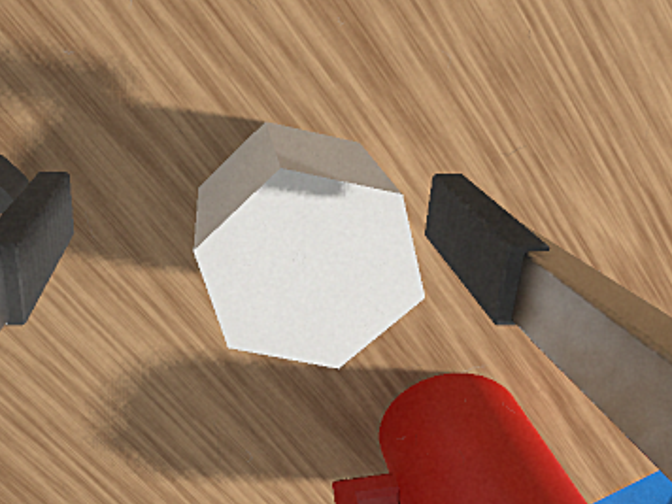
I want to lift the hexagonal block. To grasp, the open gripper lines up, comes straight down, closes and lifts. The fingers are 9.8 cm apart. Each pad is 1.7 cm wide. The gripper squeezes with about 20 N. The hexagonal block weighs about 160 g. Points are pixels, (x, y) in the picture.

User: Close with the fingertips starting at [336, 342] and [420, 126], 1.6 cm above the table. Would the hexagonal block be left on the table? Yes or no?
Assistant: Yes
